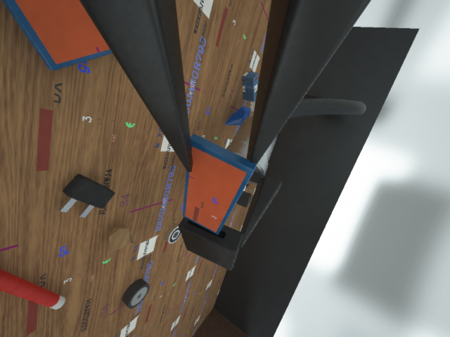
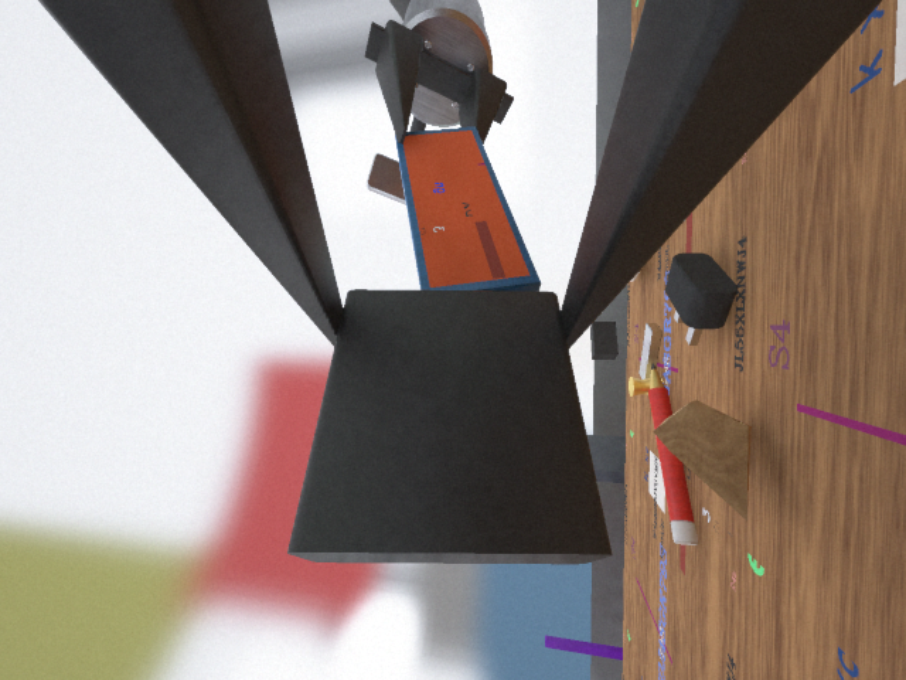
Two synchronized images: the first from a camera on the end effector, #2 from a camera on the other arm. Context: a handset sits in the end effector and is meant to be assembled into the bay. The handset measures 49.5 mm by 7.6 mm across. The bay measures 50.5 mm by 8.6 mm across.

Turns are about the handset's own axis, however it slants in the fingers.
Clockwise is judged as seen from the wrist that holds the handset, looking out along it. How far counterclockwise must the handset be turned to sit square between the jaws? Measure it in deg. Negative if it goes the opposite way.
24

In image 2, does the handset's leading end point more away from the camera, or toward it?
toward

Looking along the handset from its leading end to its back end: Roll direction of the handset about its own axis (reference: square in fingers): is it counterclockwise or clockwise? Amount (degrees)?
counterclockwise, 24°
